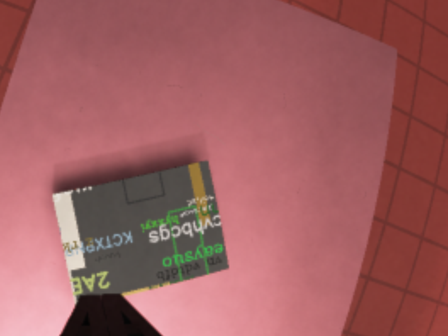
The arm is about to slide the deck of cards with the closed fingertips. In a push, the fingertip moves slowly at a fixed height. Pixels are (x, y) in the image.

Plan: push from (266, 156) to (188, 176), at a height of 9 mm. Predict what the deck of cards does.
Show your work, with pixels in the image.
In the image, it goes mostly left.
The center of mass is at (141, 232).
The push's line passes above the center of mass.
Pushing left, above the center of mass, turns it counterclockwise.
Answer: It slides, and turns counterclockwise by about 10° (seen from above).
